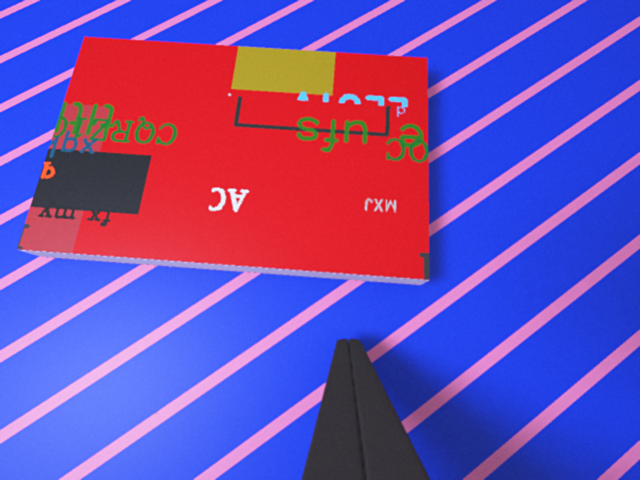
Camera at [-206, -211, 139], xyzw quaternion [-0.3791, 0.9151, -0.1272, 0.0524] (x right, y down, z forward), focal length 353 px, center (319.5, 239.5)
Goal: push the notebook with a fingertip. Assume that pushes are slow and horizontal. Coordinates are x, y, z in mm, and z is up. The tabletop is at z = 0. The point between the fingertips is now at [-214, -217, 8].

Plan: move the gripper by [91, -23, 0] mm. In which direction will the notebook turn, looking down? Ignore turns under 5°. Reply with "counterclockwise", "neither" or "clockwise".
neither

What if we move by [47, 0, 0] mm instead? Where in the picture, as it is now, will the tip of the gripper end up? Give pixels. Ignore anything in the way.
[258, 254]

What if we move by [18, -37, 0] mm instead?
[380, 241]
